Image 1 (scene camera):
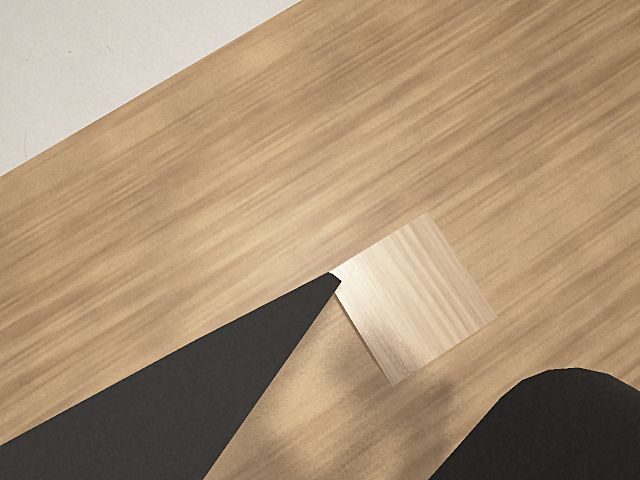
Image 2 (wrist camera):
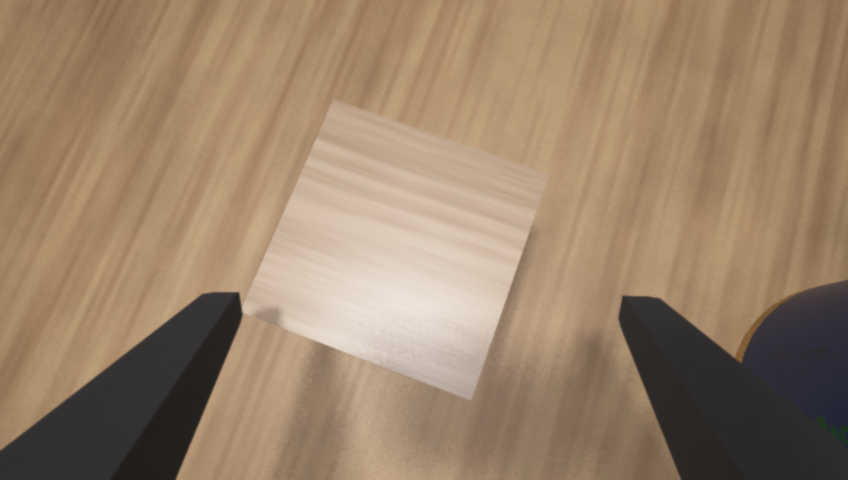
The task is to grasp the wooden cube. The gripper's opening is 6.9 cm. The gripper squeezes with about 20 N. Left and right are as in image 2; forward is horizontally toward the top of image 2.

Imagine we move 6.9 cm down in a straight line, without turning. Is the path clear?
No
